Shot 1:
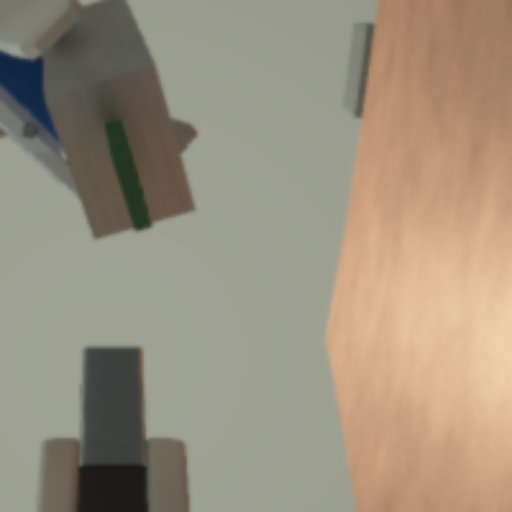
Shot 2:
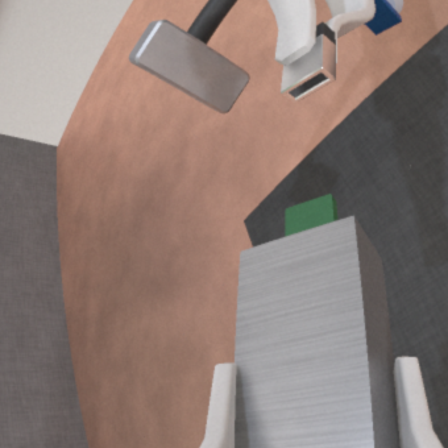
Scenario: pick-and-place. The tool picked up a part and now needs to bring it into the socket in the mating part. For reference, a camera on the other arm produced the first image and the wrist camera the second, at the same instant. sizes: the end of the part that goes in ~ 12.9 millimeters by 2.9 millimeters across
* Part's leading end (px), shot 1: (133, 196)
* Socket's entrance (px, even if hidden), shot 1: (112, 395)
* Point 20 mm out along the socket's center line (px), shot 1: (112, 283)
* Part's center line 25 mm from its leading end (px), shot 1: (118, 134)
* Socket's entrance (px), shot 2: (307, 86)
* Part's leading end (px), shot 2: (310, 204)
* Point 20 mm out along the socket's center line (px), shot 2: (305, 136)
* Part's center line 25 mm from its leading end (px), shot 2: (313, 290)
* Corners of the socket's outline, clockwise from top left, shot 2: (287, 93), (321, 73), (328, 79), (295, 99)
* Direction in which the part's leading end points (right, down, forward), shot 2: [-0.03, -0.89, 0.46]
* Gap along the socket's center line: 40.2 mm
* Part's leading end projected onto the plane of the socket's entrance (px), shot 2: (314, 92)
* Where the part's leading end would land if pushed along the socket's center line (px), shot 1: (139, 394)
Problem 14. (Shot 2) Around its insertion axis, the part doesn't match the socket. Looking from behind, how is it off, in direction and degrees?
Clockwise by 16°
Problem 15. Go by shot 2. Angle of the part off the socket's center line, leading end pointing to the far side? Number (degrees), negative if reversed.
10
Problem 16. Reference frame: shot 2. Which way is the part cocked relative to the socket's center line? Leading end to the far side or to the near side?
Far side
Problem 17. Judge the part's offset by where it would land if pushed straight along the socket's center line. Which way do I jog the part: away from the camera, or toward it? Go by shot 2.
toward
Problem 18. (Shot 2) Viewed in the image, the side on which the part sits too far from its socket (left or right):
Right
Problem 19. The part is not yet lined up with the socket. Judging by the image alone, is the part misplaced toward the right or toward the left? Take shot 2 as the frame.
Toward the right
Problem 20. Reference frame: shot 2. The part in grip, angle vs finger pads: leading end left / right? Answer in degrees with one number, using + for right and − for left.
0
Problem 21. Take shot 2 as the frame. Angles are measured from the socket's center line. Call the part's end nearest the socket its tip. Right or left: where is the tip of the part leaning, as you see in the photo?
left
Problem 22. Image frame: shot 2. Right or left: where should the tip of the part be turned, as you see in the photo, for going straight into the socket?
right
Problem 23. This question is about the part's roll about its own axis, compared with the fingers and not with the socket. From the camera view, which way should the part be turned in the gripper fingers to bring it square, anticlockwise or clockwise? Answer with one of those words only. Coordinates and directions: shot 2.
clockwise
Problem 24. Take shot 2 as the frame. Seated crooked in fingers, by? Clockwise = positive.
-24°
